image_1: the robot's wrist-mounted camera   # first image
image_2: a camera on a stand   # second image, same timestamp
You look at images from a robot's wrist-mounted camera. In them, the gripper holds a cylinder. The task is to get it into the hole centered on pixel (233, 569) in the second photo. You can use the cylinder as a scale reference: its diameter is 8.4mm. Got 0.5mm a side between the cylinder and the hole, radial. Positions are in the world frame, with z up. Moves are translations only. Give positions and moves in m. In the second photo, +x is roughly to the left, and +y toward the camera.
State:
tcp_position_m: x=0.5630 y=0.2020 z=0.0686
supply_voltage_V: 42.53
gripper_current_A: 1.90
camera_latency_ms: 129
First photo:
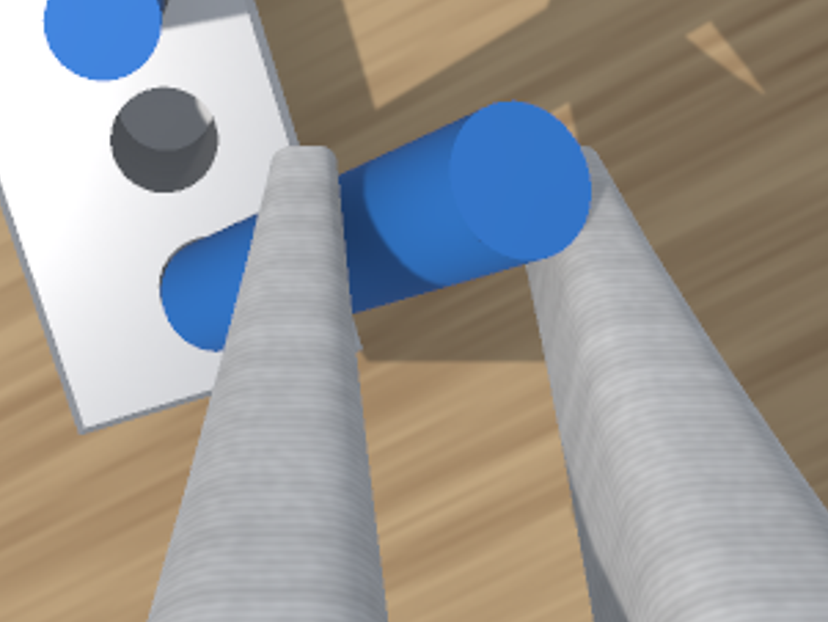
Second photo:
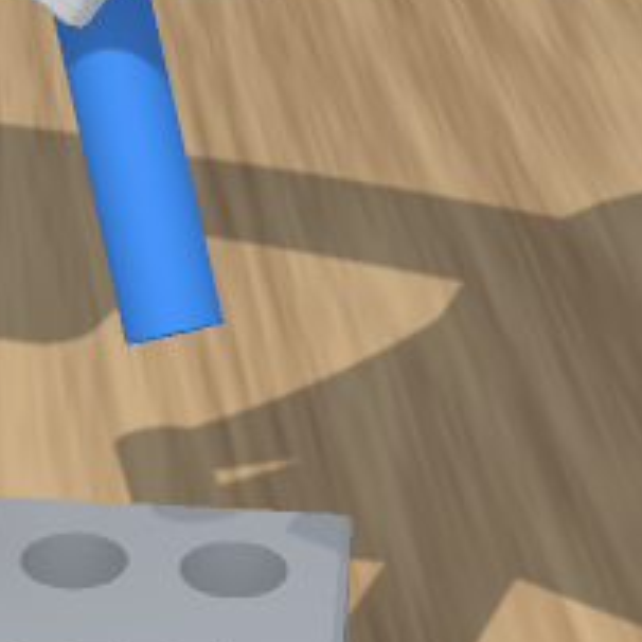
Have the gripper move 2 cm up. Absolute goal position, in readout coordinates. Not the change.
x=0.5630 y=0.2020 z=0.0886
